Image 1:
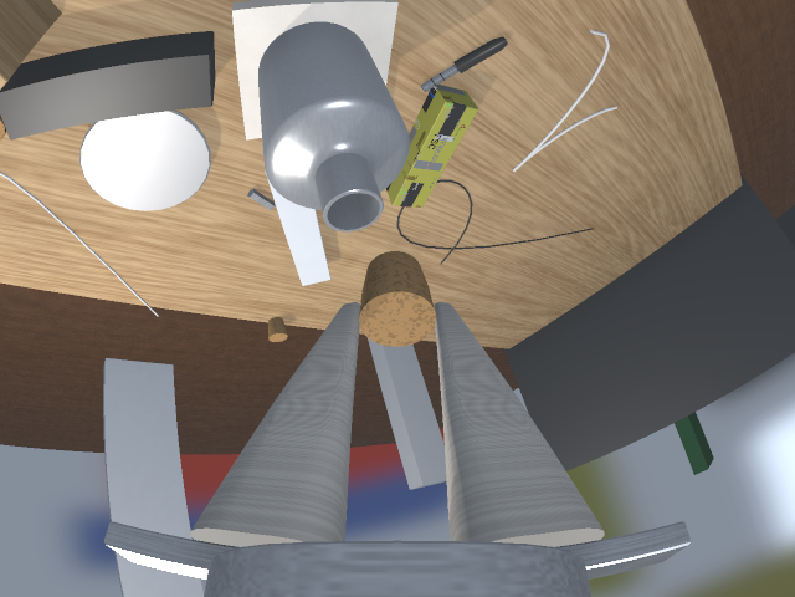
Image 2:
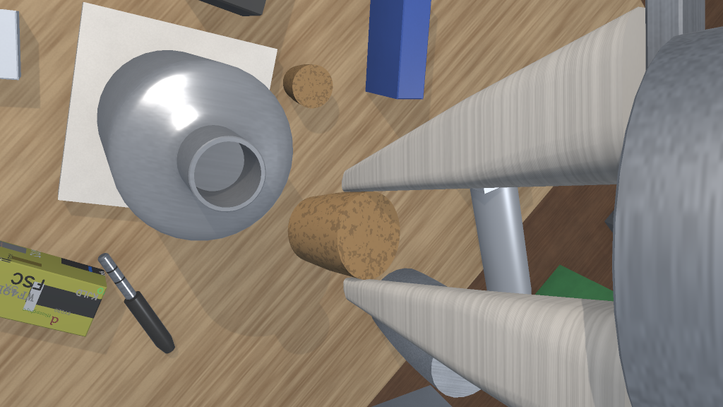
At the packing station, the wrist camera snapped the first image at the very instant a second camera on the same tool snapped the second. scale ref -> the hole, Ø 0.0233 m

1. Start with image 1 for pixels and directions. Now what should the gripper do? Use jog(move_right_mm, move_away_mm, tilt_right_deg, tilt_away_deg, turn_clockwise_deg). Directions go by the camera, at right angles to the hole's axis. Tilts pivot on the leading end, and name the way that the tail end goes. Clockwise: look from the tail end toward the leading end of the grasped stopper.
jog(-8.0, 14.1, 9, 20, 0)
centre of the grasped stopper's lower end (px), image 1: (394, 273)
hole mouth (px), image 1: (353, 212)
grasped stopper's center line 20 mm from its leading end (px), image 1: (397, 313)
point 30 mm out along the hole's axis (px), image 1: (369, 267)
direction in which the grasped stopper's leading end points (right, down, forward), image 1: [-0.05, -0.66, 0.75]
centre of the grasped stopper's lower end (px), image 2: (313, 229)
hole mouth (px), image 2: (228, 174)
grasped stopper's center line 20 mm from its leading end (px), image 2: (361, 234)
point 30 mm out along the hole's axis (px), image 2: (251, 196)
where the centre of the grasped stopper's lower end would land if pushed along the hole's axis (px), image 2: (269, 191)
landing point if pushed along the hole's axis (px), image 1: (365, 185)
